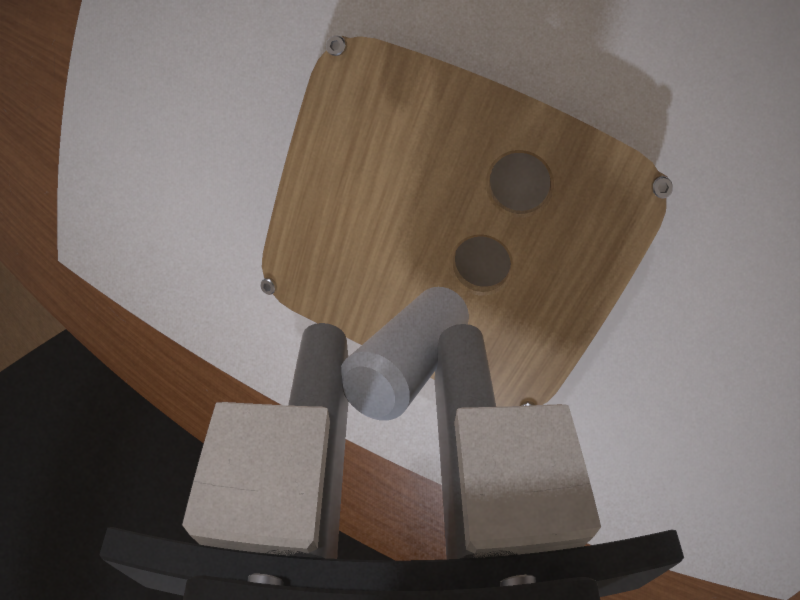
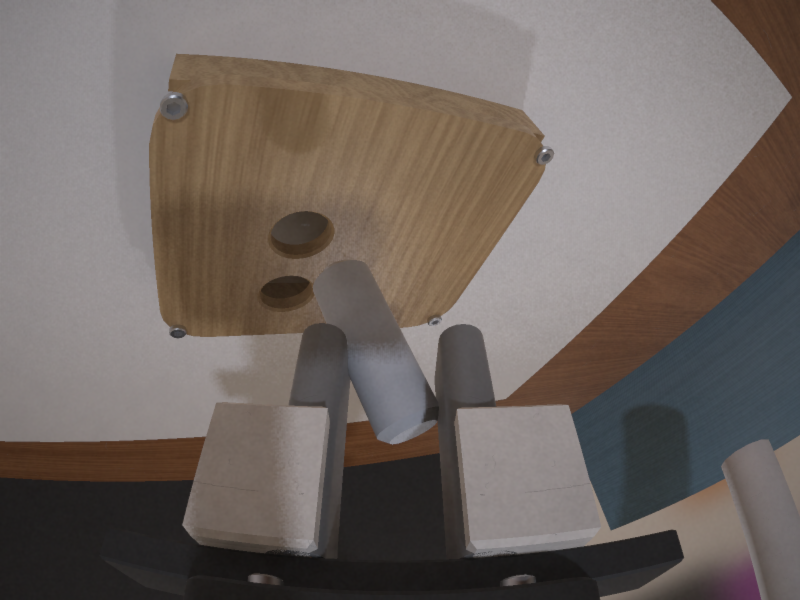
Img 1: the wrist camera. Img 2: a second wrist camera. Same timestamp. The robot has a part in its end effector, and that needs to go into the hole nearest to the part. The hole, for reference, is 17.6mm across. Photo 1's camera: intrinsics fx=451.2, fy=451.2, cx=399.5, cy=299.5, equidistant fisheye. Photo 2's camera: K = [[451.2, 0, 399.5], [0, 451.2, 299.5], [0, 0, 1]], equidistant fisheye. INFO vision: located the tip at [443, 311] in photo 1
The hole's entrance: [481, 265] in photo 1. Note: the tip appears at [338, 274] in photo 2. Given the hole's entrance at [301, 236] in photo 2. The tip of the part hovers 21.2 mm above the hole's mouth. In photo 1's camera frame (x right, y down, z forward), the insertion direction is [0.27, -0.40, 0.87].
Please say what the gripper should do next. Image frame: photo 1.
Swing the part's rear end 9° right, pivoting on its tip. Move the part 5.3 mm right and 7.7 mm closer to the camera. Then guide it straight in.
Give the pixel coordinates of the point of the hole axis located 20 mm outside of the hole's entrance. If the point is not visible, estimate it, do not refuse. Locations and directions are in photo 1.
[472, 291]
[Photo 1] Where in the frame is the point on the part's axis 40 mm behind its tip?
[375, 385]
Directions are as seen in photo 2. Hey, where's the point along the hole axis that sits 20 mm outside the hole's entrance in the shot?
[313, 291]
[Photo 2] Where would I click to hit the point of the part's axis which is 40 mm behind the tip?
[407, 420]
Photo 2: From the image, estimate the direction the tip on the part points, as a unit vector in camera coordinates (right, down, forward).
[-0.42, -0.79, 0.46]
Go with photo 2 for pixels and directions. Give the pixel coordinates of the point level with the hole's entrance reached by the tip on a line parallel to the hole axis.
[323, 215]
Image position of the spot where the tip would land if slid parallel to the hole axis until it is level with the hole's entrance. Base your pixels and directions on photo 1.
[456, 281]
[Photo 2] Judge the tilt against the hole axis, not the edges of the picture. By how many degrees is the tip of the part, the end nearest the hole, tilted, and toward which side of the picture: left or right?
8° to the left
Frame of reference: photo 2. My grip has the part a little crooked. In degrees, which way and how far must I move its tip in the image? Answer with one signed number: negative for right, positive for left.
-8°
